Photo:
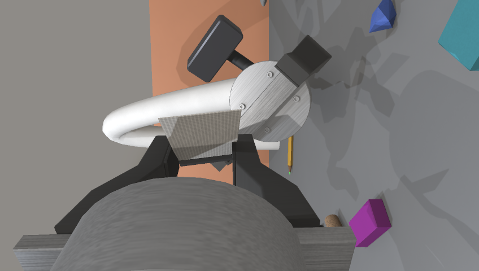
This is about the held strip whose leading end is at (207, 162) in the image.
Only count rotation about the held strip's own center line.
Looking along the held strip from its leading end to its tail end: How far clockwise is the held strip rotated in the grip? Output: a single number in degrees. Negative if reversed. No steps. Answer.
7
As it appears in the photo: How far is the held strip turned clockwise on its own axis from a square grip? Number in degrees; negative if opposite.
-7
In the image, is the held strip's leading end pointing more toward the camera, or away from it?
Away
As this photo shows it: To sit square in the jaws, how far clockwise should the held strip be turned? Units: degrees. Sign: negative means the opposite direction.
7
